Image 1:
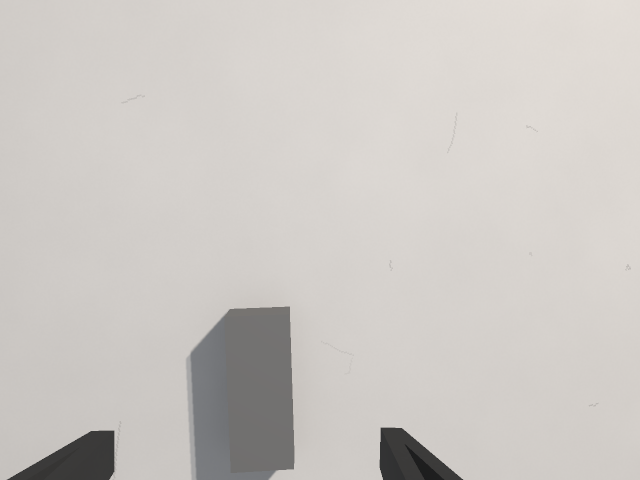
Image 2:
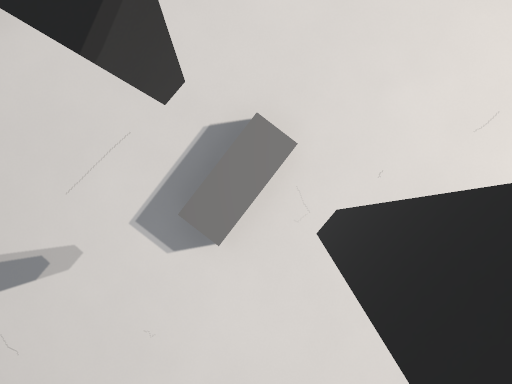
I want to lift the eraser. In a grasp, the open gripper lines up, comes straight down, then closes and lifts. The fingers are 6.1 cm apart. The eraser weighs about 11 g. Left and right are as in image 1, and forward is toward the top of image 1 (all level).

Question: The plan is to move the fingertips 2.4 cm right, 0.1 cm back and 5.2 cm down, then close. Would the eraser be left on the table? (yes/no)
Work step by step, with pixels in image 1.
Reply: Open fingertips: [249, 368] and [417, 368]
Their height above the table: 0.6 cm
Way in: a finger hits the eraser at [247, 361].
Answer: yes
